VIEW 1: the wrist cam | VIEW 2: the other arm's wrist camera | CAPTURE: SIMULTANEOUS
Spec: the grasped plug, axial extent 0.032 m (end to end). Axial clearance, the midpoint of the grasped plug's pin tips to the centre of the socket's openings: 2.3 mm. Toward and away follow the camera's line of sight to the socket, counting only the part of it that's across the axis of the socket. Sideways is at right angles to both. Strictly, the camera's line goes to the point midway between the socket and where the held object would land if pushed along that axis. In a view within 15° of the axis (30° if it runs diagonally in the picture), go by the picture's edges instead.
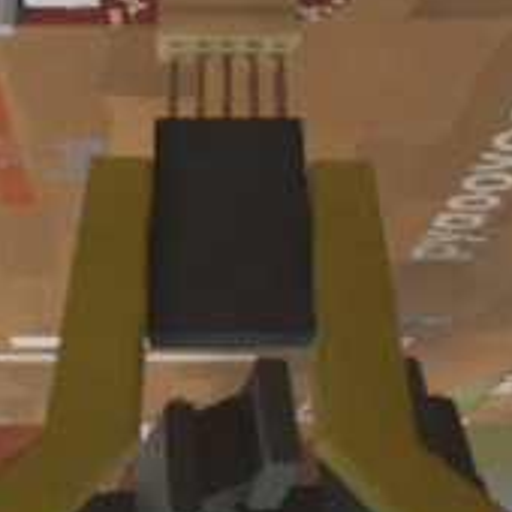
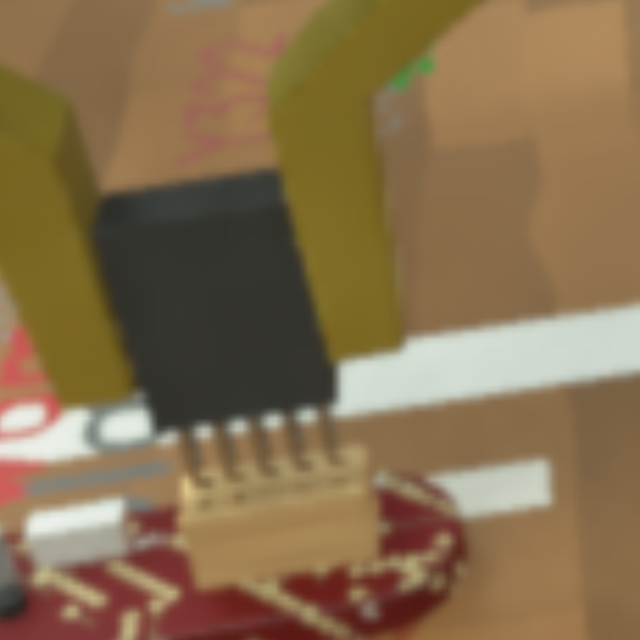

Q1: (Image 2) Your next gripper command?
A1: It's lined up and straight, so guide it straight in.
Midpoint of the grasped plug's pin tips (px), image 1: [226, 67]
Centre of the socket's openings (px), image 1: [228, 51]
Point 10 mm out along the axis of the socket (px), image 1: [229, 125]
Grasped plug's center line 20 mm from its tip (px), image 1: [229, 228]
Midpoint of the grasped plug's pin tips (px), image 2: [266, 464]
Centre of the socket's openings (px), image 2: [272, 481]
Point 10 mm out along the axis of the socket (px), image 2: [251, 402]
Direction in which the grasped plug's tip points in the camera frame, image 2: [0.08, 0.84, 0.54]
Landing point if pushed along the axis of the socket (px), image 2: [271, 481]
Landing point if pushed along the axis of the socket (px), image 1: [226, 51]
